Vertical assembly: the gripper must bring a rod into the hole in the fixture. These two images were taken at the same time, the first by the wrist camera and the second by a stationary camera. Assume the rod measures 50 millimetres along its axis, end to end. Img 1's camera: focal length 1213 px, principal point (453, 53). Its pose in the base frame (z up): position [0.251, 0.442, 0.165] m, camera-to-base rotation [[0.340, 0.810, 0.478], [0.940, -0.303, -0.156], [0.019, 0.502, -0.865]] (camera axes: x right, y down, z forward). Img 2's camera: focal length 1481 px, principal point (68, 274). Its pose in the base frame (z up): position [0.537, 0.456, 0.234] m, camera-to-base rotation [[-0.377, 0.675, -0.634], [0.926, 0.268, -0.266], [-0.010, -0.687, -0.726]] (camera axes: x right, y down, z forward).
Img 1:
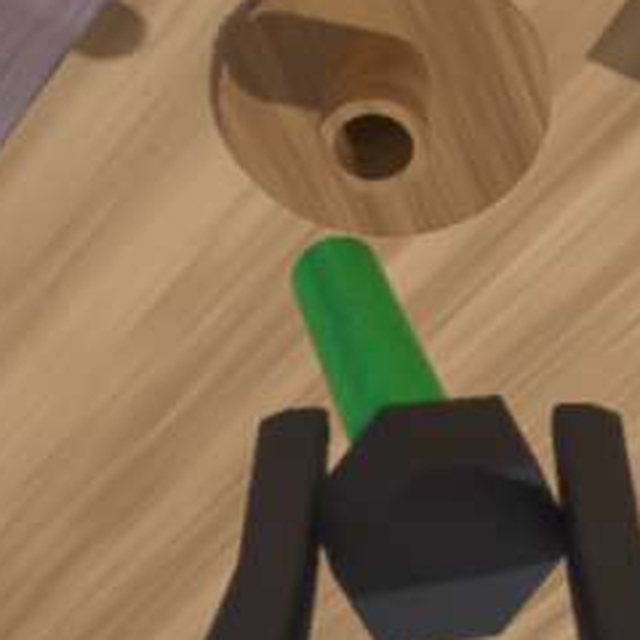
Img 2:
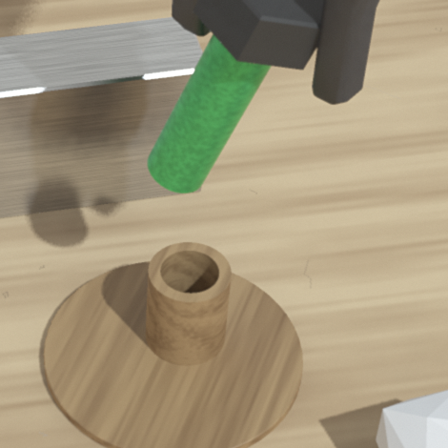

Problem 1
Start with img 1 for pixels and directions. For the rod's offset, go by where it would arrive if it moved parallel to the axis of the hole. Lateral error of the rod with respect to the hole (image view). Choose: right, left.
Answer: Left
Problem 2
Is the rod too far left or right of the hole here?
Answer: left
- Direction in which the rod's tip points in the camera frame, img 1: [-0.31, -0.37, 0.88]
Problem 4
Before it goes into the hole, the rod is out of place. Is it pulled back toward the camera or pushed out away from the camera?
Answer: Pushed out
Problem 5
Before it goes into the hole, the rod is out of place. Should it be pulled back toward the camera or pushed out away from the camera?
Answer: Pulled back
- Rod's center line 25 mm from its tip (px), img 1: (384, 389)
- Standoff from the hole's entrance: 24.6 mm
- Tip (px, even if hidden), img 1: (332, 269)
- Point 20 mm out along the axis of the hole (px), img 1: (367, 236)
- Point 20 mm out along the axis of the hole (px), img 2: (195, 198)
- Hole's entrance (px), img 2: (189, 271)
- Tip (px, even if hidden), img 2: (173, 174)
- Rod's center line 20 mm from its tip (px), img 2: (212, 103)
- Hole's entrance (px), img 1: (373, 147)
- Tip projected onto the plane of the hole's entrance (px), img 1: (344, 157)
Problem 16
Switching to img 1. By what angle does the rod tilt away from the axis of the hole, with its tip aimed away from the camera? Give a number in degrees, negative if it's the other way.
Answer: 9
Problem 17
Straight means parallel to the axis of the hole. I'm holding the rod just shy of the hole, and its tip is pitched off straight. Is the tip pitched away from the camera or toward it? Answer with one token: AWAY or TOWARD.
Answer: AWAY
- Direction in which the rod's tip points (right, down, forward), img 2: [-0.29, 0.58, 0.76]
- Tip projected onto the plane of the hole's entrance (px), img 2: (168, 265)
